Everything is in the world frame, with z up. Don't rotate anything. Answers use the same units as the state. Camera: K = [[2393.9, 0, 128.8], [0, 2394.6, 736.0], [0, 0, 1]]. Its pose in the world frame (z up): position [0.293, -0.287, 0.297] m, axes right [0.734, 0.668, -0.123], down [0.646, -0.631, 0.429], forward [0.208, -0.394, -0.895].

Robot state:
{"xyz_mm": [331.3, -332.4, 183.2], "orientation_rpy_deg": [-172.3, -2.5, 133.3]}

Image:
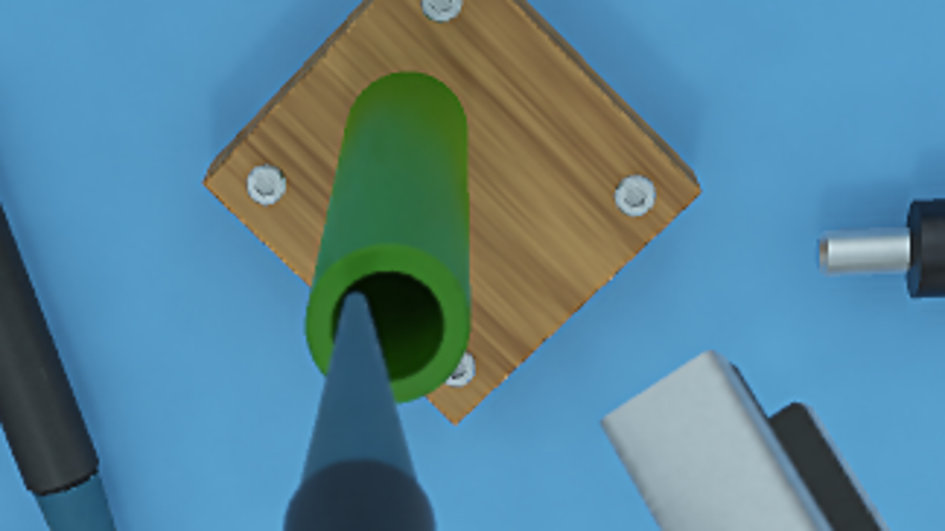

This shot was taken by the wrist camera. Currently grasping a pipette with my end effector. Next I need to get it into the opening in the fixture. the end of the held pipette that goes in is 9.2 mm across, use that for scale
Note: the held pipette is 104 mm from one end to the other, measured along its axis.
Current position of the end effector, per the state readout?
[331.3, -332.4, 183.2]
